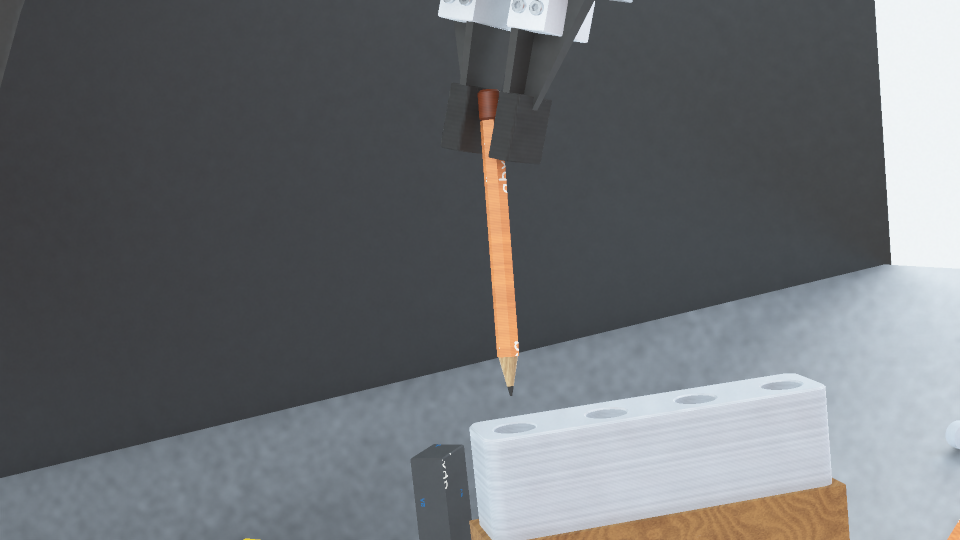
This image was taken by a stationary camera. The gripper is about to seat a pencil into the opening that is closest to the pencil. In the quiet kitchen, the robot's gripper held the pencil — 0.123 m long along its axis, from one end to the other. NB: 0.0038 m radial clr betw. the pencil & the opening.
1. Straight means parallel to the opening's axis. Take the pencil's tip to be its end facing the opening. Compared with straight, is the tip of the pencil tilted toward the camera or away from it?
The tip is tilted 8° toward the camera.

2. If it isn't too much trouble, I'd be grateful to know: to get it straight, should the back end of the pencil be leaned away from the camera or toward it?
Toward

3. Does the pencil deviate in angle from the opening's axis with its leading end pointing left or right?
left

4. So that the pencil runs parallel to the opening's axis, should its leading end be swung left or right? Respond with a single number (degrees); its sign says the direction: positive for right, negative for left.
+2

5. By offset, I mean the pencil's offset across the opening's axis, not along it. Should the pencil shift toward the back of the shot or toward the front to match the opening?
Toward the front
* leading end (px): [511, 395]
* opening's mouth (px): [514, 427]
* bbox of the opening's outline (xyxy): [493, 421, 535, 433]
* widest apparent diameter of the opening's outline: 42 px
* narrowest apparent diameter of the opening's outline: 10 px
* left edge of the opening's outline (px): [493, 429]
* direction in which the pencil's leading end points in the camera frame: [0.07, 1.00, 0.00]
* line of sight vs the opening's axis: 76 degrees

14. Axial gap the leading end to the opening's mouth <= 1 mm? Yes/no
no
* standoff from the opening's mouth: 12 mm
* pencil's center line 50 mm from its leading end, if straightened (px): [498, 272]
